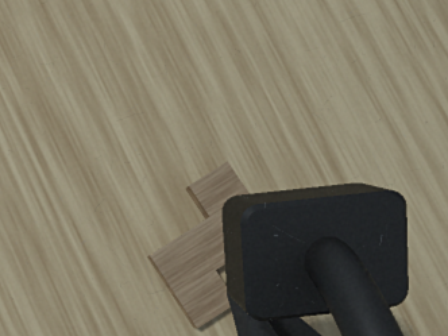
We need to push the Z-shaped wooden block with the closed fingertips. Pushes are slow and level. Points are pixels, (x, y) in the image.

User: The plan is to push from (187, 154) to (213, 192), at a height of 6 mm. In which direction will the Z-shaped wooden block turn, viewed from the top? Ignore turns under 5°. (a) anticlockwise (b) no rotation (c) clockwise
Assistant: c
